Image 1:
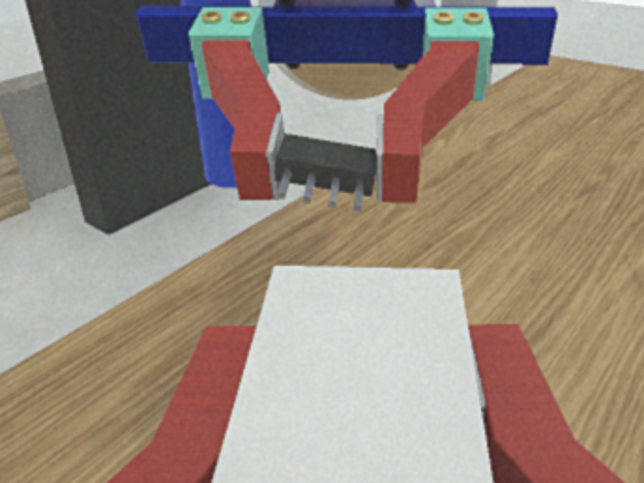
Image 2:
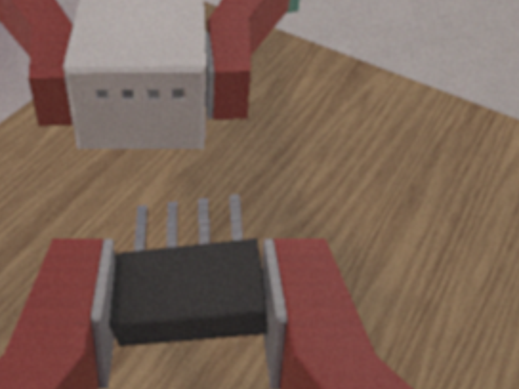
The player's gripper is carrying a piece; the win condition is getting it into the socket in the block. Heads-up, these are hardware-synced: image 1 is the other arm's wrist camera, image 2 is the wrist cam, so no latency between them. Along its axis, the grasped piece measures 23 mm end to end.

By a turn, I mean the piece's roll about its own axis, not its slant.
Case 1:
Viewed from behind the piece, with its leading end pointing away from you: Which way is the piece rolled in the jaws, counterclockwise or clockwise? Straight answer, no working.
counterclockwise
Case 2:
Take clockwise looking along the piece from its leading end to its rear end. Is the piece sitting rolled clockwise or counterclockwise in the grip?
clockwise
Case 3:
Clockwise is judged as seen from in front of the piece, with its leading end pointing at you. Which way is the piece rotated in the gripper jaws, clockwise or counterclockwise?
clockwise
